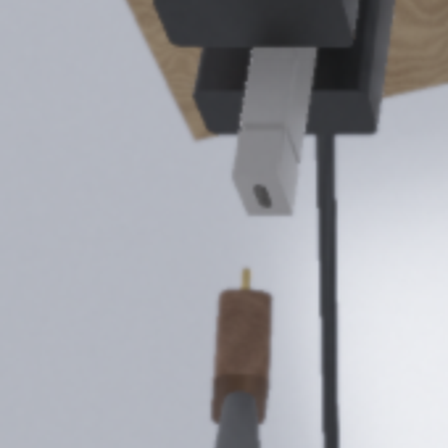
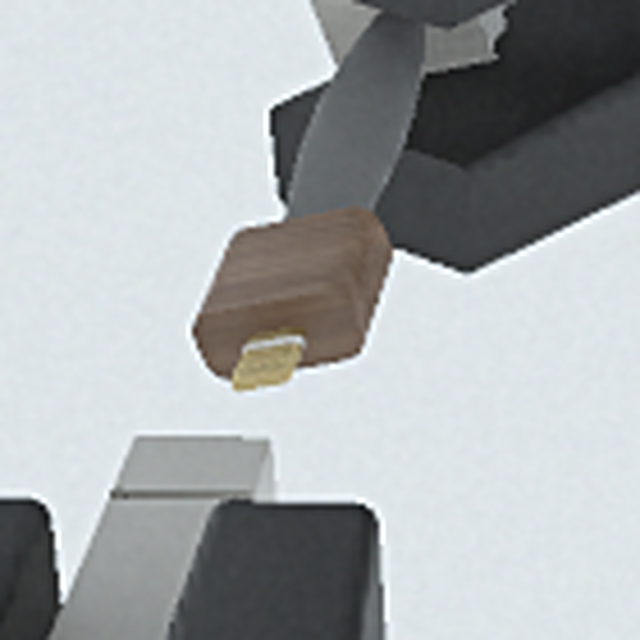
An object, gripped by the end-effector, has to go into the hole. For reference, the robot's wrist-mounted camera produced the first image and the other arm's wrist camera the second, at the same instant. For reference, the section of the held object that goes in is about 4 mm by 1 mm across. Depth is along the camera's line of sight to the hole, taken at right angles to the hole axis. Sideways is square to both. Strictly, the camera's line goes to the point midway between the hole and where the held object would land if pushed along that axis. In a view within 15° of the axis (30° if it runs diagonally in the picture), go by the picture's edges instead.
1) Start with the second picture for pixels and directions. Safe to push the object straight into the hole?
No. Swing the object's back end 7° farther from the camera, pivoting on its tip. Roll it 15° counterclockwise, as seen from its back end. Shift the object 1.2 mm left. Then slide it straight in.

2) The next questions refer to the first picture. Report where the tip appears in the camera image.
x=245, y=277

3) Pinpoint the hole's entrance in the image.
x=262, y=196

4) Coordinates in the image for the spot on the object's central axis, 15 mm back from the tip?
x=239, y=404

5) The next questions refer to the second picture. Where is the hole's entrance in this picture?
x=205, y=473

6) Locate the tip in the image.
x=260, y=382

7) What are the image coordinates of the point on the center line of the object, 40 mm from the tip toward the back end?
x=385, y=60

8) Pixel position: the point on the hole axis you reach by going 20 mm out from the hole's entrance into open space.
x=266, y=308

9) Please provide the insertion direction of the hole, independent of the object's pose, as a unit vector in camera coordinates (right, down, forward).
[-0.02, 0.41, -0.91]

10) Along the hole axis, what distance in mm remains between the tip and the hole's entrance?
10.8 mm

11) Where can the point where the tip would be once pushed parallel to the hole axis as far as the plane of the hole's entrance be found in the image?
x=226, y=474

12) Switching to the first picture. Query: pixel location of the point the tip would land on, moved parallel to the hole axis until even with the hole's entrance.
x=259, y=190

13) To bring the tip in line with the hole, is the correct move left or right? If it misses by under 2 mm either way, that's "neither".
neither

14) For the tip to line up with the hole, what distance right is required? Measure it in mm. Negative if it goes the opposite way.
0.4
